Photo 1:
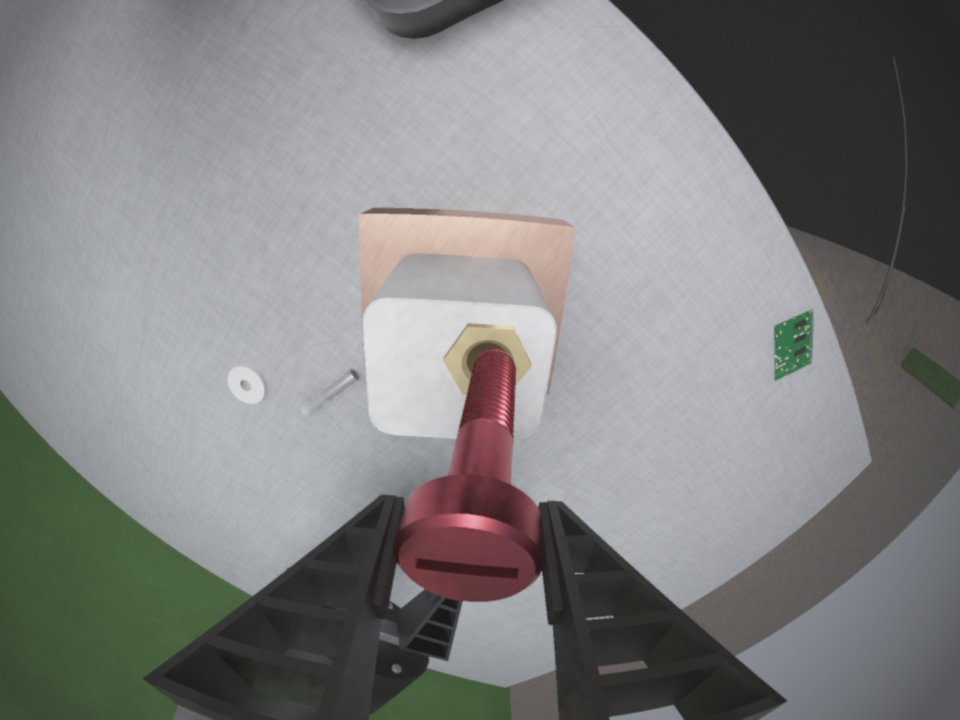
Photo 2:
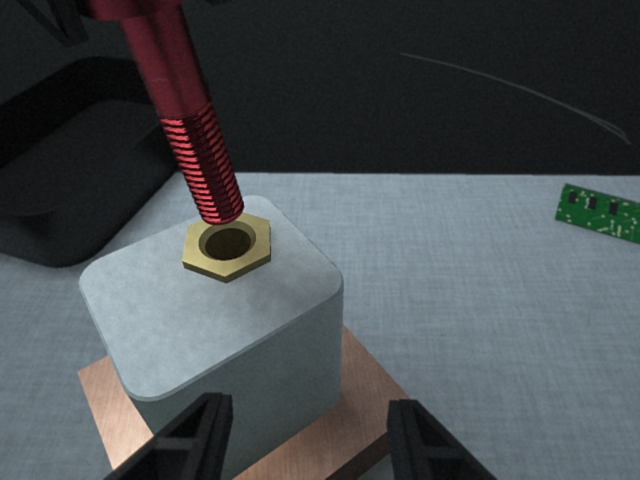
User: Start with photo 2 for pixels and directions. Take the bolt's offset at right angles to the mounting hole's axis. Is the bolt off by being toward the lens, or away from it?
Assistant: Away from the lens, 4.1 mm.
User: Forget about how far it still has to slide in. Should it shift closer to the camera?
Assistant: Yes
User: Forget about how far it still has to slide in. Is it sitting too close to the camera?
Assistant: No
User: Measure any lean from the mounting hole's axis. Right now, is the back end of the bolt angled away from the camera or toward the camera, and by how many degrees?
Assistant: Toward the camera, 2 degrees
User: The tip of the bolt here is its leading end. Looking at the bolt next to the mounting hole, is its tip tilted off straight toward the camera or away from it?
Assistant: Its tip is tilted off away from the camera.
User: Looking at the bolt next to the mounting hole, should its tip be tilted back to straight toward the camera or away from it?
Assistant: Its tip should be tilted back toward the camera.
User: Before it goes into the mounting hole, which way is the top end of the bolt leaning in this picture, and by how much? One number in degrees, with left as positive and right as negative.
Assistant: 6°
